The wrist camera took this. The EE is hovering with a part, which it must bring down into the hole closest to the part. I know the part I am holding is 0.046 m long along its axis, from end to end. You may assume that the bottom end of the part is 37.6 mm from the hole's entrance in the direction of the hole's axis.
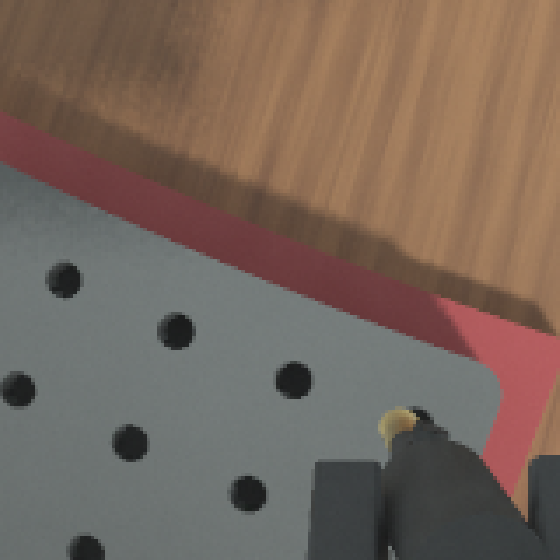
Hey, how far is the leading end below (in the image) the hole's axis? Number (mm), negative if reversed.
-2.2
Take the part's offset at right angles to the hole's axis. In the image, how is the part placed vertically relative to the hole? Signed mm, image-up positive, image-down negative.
+2.2 mm
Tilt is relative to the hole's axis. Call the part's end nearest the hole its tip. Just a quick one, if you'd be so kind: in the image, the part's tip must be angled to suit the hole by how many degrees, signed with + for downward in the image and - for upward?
+13°
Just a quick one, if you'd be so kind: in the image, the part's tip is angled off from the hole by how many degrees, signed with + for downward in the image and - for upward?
-13°
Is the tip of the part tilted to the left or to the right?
The tip is tilted to the left.
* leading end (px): (399, 425)
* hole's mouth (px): (414, 425)
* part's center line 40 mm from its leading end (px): (466, 551)
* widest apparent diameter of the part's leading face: 39 px
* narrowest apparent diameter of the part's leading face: 36 px
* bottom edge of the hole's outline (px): (414, 443)
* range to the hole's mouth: 19.0 cm
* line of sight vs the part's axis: 19°
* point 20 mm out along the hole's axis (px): (415, 434)
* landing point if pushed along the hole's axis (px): (400, 411)
